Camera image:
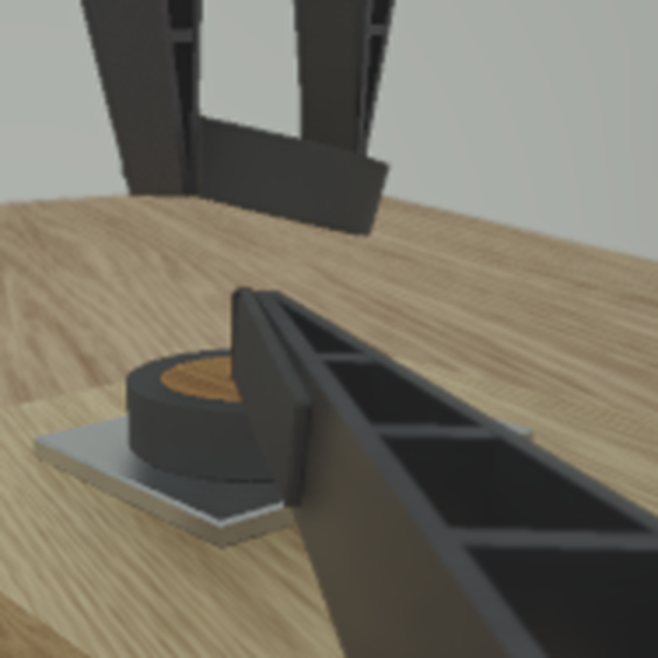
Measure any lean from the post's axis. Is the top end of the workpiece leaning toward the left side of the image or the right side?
Right side

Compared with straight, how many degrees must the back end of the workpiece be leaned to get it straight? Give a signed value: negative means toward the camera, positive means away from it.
-6°

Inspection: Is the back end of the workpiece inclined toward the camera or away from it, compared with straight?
The back end is inclined 6° away from the camera.
